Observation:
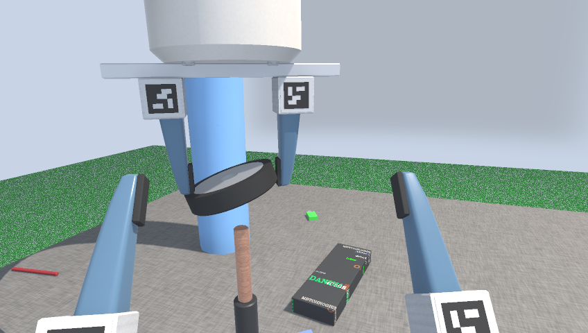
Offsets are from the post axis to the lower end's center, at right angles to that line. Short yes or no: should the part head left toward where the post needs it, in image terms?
No
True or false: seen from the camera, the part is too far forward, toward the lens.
False
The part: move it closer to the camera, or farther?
Closer
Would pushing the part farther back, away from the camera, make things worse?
Yes
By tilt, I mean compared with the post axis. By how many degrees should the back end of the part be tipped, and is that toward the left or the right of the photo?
17.9°, toward the right.
